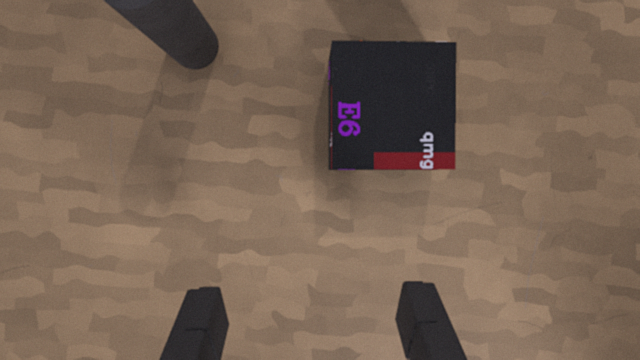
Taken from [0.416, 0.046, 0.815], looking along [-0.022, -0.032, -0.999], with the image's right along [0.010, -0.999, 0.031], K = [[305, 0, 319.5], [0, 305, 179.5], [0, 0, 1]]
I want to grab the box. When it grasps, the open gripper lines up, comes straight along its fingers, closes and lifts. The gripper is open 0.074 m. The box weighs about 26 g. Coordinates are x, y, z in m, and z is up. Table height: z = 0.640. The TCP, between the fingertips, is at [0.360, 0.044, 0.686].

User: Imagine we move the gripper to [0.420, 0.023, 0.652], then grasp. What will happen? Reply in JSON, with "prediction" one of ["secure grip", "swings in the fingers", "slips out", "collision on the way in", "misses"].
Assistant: {"prediction": "collision on the way in"}
